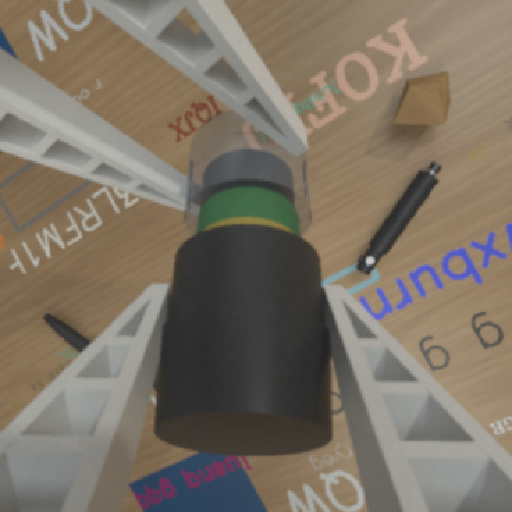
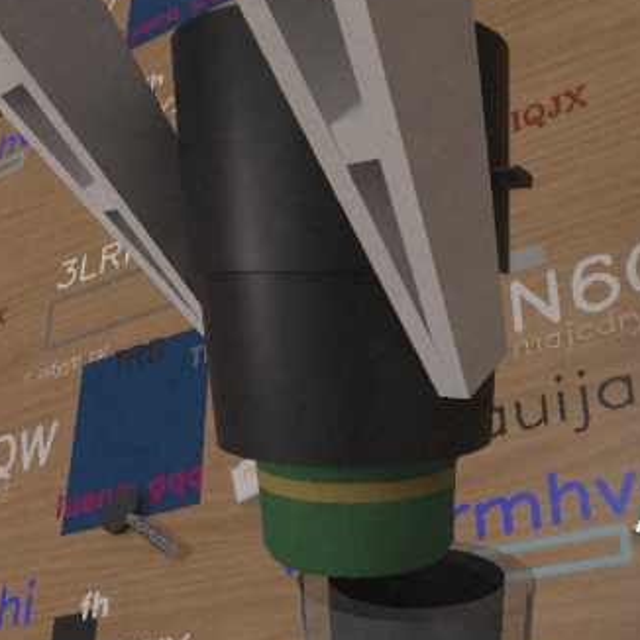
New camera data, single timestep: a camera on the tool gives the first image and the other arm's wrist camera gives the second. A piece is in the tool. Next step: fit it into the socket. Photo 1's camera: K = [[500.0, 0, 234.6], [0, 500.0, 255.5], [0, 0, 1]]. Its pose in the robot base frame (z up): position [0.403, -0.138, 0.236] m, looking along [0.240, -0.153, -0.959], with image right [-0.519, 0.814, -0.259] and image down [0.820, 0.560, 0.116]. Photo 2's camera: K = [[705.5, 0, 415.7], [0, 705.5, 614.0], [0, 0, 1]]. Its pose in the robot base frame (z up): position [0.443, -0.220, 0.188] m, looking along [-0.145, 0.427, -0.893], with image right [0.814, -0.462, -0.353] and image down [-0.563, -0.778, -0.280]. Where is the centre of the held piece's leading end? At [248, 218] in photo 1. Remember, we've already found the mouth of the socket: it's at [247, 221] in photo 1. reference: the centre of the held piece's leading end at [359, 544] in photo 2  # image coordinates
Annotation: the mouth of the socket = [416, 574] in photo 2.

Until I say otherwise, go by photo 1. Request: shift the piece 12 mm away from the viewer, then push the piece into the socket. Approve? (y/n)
Yes. It's already straight, so go ahead.
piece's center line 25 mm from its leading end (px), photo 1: [246, 296]
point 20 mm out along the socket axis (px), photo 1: [247, 276]
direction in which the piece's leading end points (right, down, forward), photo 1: [0.04, -0.84, 0.55]
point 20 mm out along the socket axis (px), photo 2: [416, 454]
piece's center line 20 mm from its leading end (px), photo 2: [355, 409]
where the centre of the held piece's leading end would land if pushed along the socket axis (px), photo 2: [361, 592]
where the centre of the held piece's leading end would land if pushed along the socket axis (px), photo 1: [248, 196]
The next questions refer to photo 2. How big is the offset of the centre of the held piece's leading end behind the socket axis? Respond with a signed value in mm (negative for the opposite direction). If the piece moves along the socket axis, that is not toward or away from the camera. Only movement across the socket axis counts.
-8
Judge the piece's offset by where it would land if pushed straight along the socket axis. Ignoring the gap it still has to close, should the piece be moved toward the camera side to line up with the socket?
No
